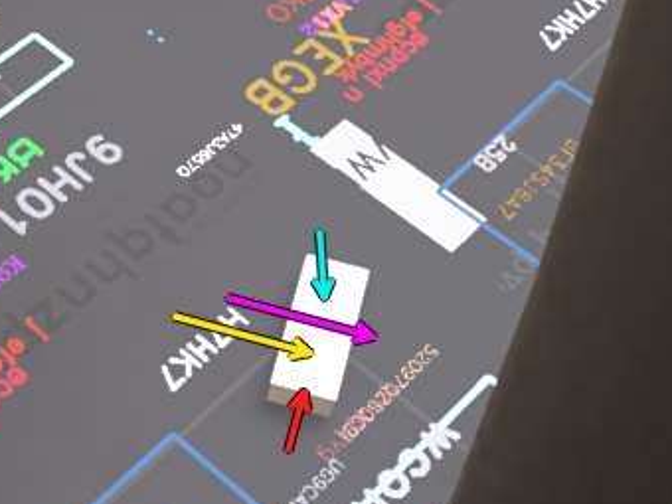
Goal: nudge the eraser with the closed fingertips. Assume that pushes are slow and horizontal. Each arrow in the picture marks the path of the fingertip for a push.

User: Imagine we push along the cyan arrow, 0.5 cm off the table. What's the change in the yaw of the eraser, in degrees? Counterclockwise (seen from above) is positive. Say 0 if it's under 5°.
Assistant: 0
